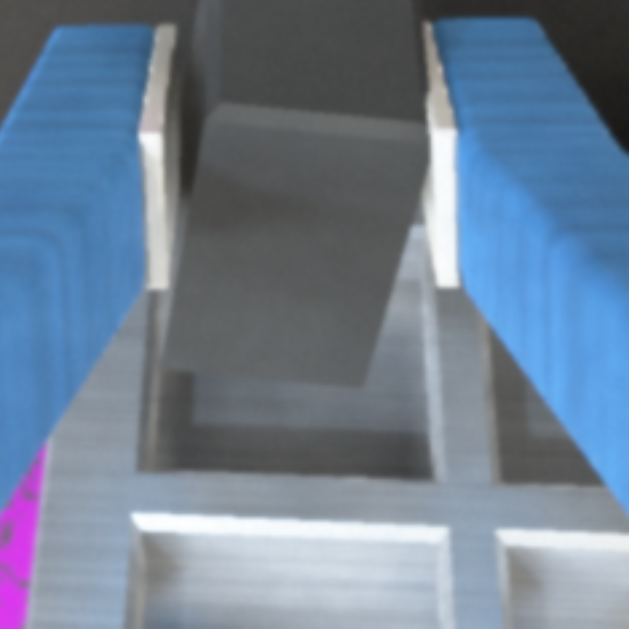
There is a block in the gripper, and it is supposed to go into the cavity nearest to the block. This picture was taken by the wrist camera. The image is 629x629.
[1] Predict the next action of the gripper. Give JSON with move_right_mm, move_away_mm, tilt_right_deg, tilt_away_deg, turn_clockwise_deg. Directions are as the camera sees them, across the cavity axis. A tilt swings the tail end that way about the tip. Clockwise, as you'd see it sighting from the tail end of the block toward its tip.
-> {"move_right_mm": 2.5, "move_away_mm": 4.0, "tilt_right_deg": -10, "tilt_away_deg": 1, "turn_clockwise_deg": 2}

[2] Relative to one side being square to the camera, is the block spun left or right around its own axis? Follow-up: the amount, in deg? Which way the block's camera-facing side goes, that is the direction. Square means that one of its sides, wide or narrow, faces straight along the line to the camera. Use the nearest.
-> 11.7 degrees right

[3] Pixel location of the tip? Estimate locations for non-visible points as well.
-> (258, 297)

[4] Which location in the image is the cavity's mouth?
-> (290, 343)

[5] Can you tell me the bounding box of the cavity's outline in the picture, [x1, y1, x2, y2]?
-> [145, 227, 435, 475]

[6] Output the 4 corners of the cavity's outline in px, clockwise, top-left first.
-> (162, 227), (422, 233), (435, 475), (145, 464)

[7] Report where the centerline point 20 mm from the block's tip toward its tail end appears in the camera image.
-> (293, 143)

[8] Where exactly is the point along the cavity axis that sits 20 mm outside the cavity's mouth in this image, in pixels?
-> (283, 199)

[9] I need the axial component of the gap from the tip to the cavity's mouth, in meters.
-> 0.0123

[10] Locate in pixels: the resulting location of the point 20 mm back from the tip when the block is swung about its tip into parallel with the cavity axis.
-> (248, 140)

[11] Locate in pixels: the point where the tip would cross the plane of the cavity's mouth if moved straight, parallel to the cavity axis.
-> (263, 384)

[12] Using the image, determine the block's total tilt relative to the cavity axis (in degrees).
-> 9.9
